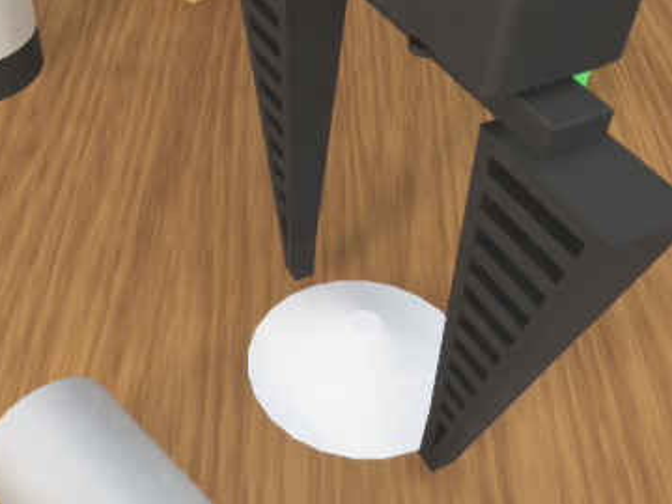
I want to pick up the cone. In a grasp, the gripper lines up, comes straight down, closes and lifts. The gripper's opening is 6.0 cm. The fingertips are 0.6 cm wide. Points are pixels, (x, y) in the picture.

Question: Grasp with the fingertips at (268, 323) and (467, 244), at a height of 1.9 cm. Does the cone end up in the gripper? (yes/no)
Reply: no
